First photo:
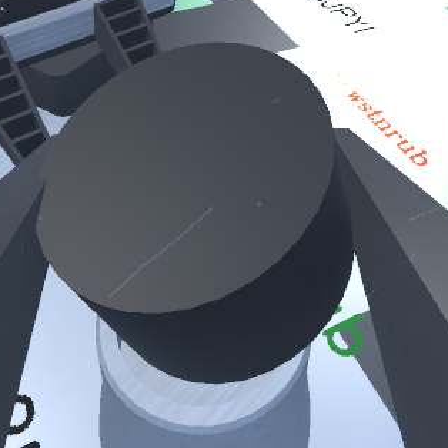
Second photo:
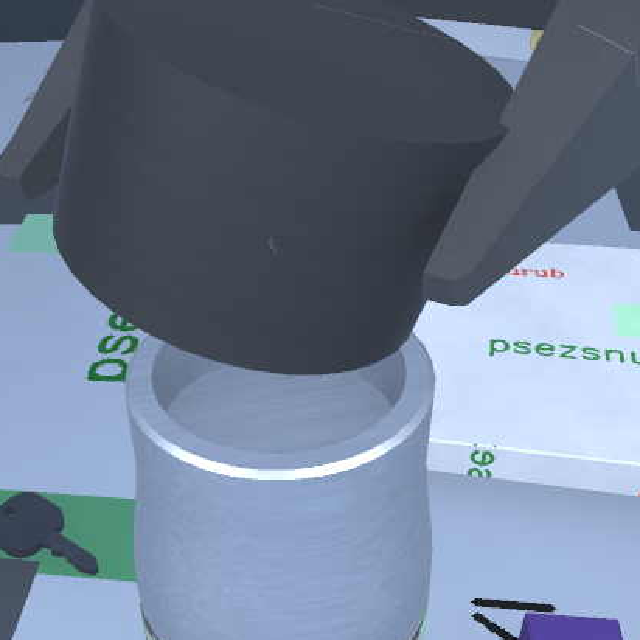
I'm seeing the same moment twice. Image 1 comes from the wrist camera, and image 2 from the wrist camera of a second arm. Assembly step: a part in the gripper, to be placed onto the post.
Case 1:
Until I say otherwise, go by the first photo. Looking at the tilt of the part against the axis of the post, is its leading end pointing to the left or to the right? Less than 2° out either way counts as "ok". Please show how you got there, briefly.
Leading end at (226, 238)
30 mm back along its center line: (181, 152)
If it were straight, that would be at (228, 125)
The difference has a component of 46.7 px to the left
At about 5.8 px/mm, that's 46.7 / 5.8 = 8.1 mm
Its rear end leans asin(8.1 / 30) = 16° that way, so its leading end points to the right
=> right
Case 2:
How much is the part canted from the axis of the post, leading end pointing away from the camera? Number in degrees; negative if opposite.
+10
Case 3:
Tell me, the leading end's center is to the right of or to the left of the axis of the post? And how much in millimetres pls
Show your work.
Leading end at (226, 238), post at (205, 308)
Gap along the axis ≈ 19.8 mm
Pushed straight on, it lands at (225, 297)
Its miss has a component of 19.9 px to the right
Scale that way ≈ 4.56 px/mm
Offset = 19.9 / 4.56 = 4.4 mm
=> 4.4 mm right
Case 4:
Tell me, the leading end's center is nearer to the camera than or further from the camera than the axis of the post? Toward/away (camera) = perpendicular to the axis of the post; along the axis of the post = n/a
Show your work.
The first photo: leading end at (226, 238), post at (205, 308)
The second photo: leading end at (237, 255), post at (276, 367)
Let g be the gap along the axis, d the offset away from the first photo's camera, and s the offset to the right in the first photo
s ≈ 4.4 mm
In the first photo it looks 12.6 mm out along the axis: 0.53 g + 0.85 d - 0.03 s = 12.6
In the second photo it looks 15.6 mm out along the axis: 0.79 g - 0.53 d + 0.31 s = 15.6
Solving: g = 19.8 mm, d = 2.6 mm
=> further
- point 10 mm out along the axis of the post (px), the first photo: (204, 280)
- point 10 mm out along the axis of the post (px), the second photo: (275, 312)
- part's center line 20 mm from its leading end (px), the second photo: (282, 120)
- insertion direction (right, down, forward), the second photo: [0.09, 0.75, 0.65]
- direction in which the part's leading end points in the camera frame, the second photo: [-0.23, 0.73, 0.64]
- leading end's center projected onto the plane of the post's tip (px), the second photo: (243, 368)
